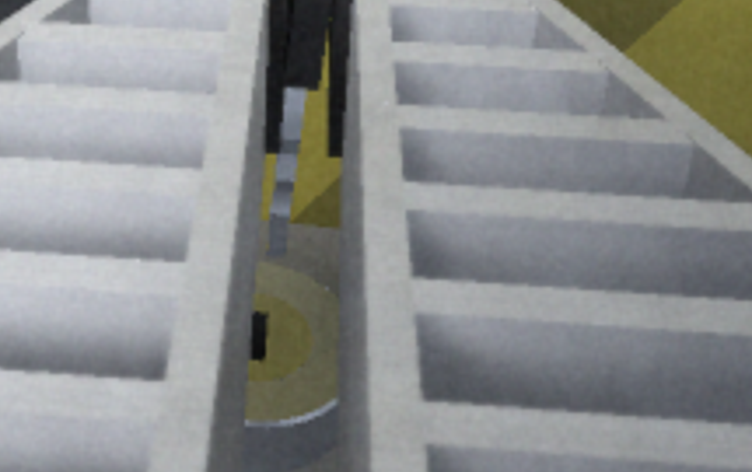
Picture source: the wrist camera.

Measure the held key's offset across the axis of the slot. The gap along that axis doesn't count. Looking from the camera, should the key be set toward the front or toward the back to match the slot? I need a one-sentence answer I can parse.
It should be set toward the back.
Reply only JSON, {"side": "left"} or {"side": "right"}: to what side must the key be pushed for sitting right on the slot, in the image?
{"side": "left"}
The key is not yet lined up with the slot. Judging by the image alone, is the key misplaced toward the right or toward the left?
Toward the right
